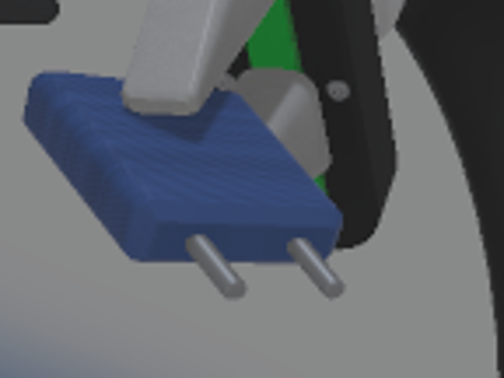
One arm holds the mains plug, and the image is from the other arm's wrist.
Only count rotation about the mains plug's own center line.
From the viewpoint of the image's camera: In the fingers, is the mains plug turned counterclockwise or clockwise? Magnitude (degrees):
17.6° clockwise
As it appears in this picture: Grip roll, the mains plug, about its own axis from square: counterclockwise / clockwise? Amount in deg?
17.6° clockwise
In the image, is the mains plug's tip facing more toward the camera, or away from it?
Toward
